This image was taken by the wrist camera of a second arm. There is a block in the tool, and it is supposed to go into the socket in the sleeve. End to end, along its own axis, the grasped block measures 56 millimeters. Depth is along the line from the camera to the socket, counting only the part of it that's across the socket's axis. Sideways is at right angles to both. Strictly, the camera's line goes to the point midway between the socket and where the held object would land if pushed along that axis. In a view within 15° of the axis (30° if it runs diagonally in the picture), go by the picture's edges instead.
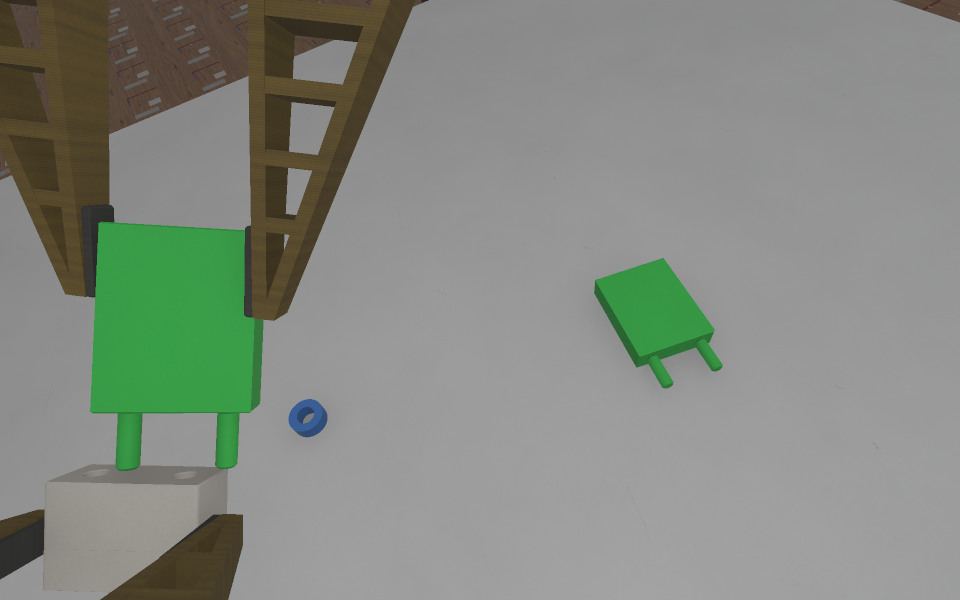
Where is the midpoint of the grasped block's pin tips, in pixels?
(177, 467)
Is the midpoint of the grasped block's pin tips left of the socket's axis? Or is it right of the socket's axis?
Right
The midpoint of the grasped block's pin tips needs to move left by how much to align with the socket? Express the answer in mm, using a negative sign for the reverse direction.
7
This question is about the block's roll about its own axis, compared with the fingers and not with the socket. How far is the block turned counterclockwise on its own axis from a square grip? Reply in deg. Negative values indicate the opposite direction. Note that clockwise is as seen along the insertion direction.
12
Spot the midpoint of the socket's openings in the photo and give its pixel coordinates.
(141, 474)
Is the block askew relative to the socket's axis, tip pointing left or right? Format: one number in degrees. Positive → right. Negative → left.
-1
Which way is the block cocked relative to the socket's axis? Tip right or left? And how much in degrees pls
1° left
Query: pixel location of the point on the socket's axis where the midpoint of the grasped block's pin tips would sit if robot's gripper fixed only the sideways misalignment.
(141, 467)
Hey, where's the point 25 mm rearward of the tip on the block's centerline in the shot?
(182, 361)
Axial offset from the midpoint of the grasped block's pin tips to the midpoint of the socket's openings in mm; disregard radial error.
2 mm
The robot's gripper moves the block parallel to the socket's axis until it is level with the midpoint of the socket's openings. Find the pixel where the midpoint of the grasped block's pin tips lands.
(177, 474)
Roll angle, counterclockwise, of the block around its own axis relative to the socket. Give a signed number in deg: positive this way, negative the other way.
12
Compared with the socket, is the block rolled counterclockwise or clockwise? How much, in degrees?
12° counterclockwise
